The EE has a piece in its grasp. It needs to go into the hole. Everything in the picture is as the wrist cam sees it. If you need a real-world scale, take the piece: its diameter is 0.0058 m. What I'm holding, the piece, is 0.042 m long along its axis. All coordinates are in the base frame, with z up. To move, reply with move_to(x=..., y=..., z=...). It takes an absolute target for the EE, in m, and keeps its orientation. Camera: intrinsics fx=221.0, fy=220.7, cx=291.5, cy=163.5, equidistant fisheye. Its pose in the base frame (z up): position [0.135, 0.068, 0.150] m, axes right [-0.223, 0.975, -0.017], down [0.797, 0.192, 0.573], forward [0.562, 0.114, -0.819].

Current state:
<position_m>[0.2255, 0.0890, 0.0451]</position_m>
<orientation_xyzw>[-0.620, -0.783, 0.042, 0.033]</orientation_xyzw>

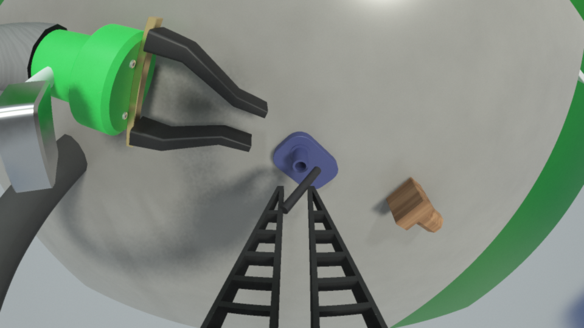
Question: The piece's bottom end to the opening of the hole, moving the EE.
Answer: move_to(x=0.2274, y=0.0777, z=0.0420)
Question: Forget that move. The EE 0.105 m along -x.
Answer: move_to(x=0.1205, y=0.0890, z=0.0451)
